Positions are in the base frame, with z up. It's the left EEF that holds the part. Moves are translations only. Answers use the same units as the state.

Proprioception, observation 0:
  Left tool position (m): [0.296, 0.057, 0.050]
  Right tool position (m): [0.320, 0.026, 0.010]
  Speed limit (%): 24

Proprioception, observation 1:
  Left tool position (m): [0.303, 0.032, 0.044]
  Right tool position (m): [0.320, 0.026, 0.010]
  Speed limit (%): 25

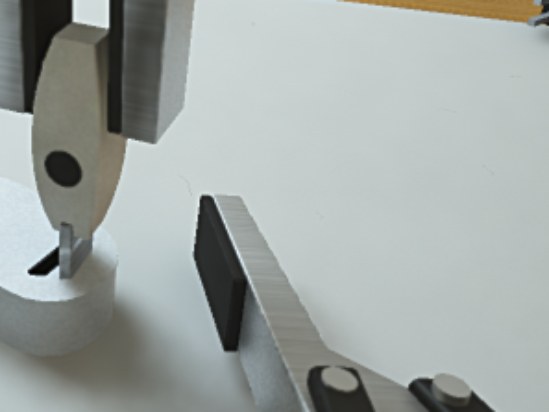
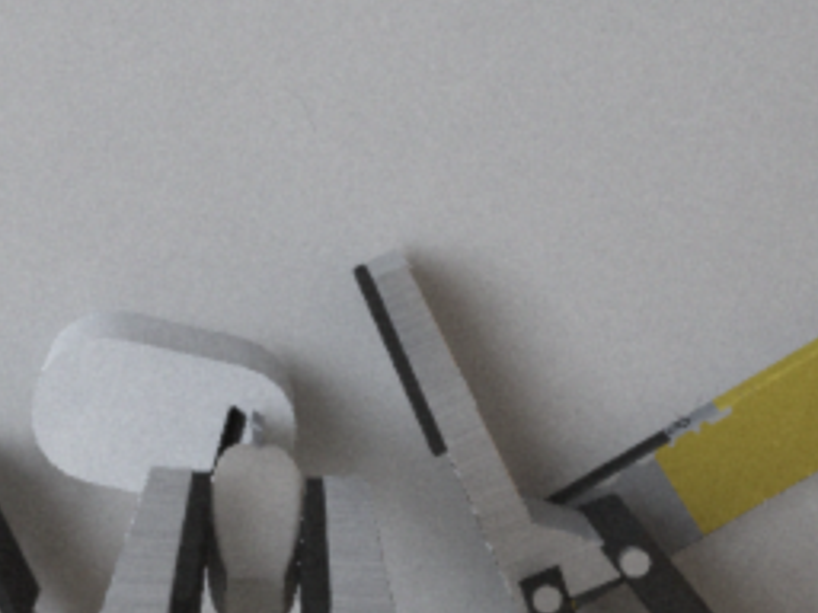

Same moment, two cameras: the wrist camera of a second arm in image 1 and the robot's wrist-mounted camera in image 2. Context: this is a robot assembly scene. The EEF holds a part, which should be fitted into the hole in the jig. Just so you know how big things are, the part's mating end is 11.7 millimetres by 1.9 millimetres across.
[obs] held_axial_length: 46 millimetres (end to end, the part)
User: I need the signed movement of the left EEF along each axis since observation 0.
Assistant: [0.007, -0.025, -0.006]
